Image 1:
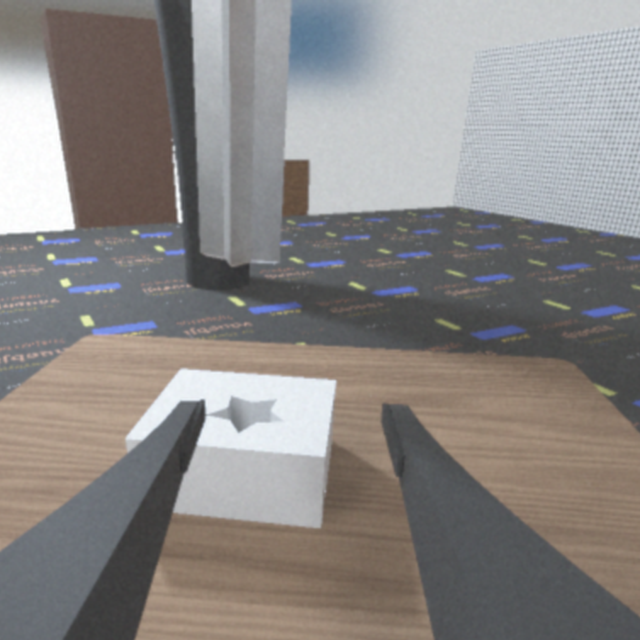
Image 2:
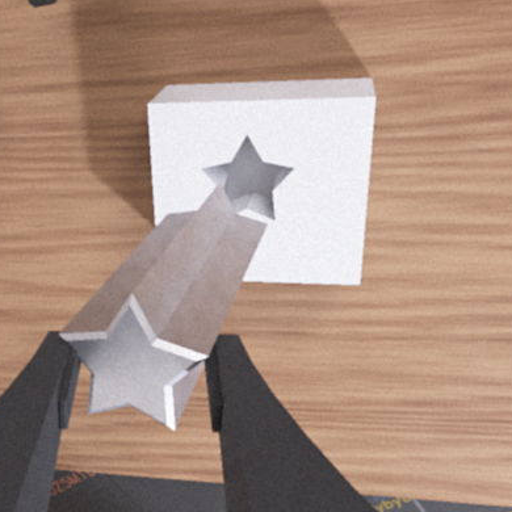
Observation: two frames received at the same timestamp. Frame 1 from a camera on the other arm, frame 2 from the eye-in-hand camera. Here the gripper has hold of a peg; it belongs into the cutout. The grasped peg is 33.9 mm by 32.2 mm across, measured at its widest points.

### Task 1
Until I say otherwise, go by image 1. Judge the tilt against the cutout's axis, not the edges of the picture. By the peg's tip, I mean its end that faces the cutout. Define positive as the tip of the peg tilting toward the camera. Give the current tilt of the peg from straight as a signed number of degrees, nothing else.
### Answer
-4
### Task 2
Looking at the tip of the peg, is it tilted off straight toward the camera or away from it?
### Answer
Away
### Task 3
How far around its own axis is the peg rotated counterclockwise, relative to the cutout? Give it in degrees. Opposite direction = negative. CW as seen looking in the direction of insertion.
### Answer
-4
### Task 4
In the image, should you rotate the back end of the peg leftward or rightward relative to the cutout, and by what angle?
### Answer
Leftward, 2°
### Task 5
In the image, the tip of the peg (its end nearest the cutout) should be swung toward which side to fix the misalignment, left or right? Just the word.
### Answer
right
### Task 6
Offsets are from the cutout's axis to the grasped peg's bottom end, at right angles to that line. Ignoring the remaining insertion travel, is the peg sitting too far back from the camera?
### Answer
No.
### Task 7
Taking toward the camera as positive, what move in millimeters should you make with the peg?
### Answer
-7.9 mm
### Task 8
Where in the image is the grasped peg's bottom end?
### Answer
(243, 256)
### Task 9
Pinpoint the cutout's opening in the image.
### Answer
(247, 412)
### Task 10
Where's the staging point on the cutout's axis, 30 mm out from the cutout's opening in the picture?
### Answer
(246, 356)
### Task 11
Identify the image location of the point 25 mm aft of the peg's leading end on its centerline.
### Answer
(243, 193)
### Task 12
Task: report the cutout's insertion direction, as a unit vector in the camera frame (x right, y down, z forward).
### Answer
[-0.01, 0.88, 0.47]
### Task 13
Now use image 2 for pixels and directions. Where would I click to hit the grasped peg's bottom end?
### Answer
(216, 233)
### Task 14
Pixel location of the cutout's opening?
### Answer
(247, 183)
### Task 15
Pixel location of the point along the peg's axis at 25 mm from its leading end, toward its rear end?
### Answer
(201, 257)
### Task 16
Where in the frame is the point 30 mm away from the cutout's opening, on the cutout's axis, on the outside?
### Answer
(238, 206)
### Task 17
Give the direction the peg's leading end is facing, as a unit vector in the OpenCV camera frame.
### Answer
[0.30, -0.43, 0.85]
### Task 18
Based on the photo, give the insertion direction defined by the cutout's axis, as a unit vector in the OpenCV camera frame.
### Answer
[0.25, -0.49, 0.83]
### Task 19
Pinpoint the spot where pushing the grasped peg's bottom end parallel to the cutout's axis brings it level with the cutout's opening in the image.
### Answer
(244, 165)
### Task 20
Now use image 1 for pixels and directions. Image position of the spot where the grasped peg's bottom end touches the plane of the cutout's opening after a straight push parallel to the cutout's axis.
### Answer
(246, 419)
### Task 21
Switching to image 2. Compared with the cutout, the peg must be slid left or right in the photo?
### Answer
Right
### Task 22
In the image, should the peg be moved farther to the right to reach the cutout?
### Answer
Yes
